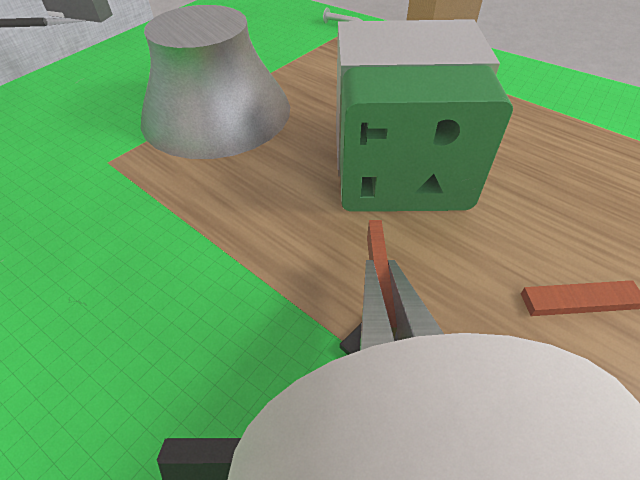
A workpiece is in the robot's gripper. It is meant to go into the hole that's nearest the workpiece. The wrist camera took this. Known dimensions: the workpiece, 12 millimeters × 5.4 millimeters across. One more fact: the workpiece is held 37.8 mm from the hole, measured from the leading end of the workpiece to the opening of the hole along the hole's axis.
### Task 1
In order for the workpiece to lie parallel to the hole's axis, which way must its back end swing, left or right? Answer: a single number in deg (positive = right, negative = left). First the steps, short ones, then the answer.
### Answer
Leading end at [374, 229]
30 mm back along its center line: [381, 287]
If it were straight, that would be at [380, 287]
The difference has a component of 0.7 px right
At about 2.6 px/mm, that's 0.7 / 2.6 = 0.3 mm
Its back end leans asin(0.3 / 30) = 1° that way, so its leading end points left
Answer: -1

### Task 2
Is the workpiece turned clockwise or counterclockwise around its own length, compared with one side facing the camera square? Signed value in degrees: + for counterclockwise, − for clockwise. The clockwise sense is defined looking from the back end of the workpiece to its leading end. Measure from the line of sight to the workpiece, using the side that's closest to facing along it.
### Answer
-10

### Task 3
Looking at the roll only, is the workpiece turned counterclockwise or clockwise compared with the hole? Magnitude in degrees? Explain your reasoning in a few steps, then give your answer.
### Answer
Across its leading end, its midline runs from [367, 229] to [380, 229]
Matched to the hole, that would run from [367, 229] to [380, 229]
So it's rolled about 0°
Answer: 0 degrees

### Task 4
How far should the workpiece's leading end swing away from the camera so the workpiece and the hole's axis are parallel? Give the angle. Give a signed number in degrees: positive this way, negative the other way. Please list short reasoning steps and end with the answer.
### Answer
Leading end at [374, 229]
30 mm back along its center line: [381, 287]
If it were straight, that would be at [380, 287]
The difference has a component of 0.1 px away from the camera
At about 1.43 px/mm, that's 0.1 / 1.43 = 0.1 mm
Its back end leans asin(0.1 / 30) = 0° that way
Answer: 0

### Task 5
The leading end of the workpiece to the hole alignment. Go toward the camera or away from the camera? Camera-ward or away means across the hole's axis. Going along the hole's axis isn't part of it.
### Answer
Away

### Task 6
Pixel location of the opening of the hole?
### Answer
[368, 187]

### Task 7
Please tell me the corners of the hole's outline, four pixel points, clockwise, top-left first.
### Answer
[362, 177], [376, 177], [374, 197], [360, 197]

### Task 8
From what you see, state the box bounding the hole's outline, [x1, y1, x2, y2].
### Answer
[360, 177, 376, 197]

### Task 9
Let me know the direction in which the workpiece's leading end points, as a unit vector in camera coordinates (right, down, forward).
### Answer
[-0.01, -0.76, 0.65]

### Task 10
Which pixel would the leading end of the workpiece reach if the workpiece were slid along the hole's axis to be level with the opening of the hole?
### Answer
[367, 172]
